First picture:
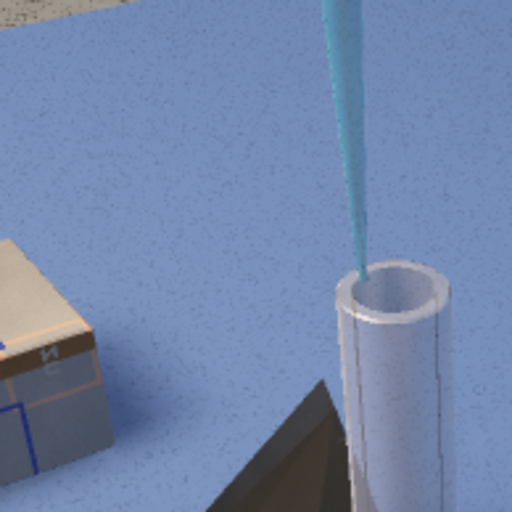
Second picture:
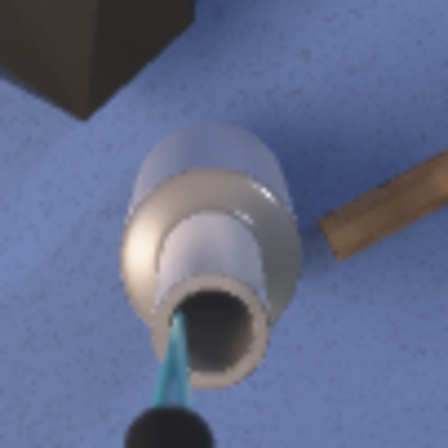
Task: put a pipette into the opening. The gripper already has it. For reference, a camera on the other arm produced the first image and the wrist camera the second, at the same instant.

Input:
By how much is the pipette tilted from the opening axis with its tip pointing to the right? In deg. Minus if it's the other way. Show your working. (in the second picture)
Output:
Tip at [179, 316]
30 mm back along its center line: [174, 382]
If it were straight, that would be at [175, 365]
The difference has a component of 1.4 px to the left
At about 8.21 px/mm, that's 1.4 / 8.21 = 0.2 mm
Its tail end leans asin(0.2 / 30) = 0° that way
So: 0
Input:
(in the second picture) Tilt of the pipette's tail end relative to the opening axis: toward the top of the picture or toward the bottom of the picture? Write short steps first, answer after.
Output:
Tip at [179, 316]
30 mm back along its center line: [174, 382]
If it were straight, that would be at [175, 365]
The difference has a component of 17.4 px toward the bottom of the picture
At about 8.1 px/mm, that's 17.4 / 8.1 = 2.1 mm
Its tail end leans asin(2.1 / 30) = 4° that way, so its tip points toward the top of the picture
So: down
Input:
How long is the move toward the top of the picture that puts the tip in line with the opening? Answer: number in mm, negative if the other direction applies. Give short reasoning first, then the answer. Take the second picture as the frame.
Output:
Tip at [179, 316], opening at [210, 332]
Gap along the axis ≈ 0.2 mm
Pushed straight in, it lands at [179, 316]
Its miss has a component of 15.6 px toward the top of the picture
Scale that way ≈ 7.29 px/mm
Offset = 15.6 / 7.29 = 2.1 mm
So: -2.1
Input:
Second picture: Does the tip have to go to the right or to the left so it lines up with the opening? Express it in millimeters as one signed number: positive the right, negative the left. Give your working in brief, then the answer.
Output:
Tip at [179, 316], opening at [210, 332]
Gap along the axis ≈ 0.2 mm
Pushed straight in, it lands at [179, 316]
Its miss has a component of 31.8 px to the left
Scale that way ≈ 7.34 px/mm
Offset = 31.8 / 7.34 = 4.3 mm
So: 4.3
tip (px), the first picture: [363, 280]
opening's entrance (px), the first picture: [393, 289]
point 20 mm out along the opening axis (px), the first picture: [387, 157]
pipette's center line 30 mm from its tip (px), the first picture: [348, 84]
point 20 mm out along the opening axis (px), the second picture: [211, 364]
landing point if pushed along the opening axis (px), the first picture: [363, 281]
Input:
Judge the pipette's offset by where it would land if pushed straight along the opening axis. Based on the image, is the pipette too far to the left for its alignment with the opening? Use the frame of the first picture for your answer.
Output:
Yes
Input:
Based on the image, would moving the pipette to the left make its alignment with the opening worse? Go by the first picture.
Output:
Yes
